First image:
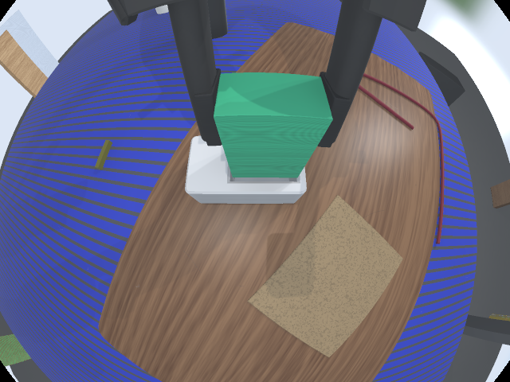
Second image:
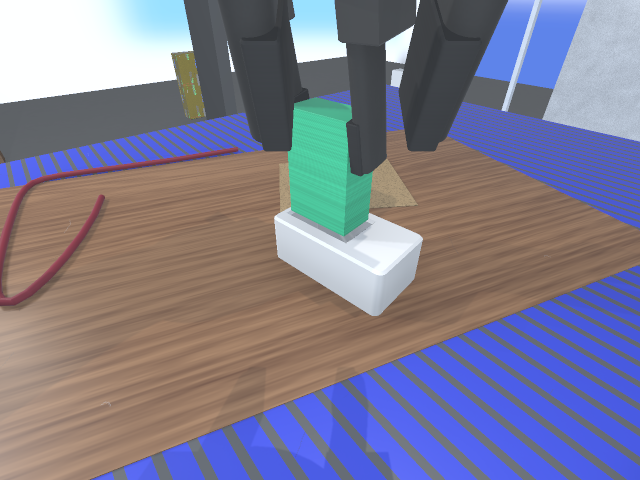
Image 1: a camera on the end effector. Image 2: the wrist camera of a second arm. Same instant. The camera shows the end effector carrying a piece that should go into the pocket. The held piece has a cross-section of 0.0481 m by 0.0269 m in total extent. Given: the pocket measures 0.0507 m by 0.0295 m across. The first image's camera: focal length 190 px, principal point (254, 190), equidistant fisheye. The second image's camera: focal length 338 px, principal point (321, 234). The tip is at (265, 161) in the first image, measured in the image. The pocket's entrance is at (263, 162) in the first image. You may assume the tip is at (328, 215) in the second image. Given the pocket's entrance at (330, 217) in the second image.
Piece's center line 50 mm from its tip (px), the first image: (269, 121)
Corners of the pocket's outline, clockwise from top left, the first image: (231, 145), (294, 146), (297, 180), (229, 180)
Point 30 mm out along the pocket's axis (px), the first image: (265, 142)
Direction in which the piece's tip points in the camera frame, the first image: [0.00, 0.27, 0.96]
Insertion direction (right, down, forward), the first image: [0.00, 0.27, 0.96]
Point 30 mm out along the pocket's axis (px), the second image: (331, 178)
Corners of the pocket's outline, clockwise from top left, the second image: (290, 212), (317, 197), (372, 221), (345, 240)
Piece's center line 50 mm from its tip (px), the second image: (329, 146)
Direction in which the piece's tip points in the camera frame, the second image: [0.00, 0.81, 0.58]
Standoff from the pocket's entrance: 0.0014 m
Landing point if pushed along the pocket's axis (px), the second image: (328, 216)
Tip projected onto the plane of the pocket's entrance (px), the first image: (264, 161)
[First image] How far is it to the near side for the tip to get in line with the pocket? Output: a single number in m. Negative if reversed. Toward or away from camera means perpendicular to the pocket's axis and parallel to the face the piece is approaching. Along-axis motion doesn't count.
0.0006
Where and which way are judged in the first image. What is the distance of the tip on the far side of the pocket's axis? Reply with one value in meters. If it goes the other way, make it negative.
0.0006
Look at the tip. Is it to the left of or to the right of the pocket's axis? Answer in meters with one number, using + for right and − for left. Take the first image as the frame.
0.0010
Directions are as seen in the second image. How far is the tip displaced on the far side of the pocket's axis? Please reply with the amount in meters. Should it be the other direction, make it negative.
0.0003
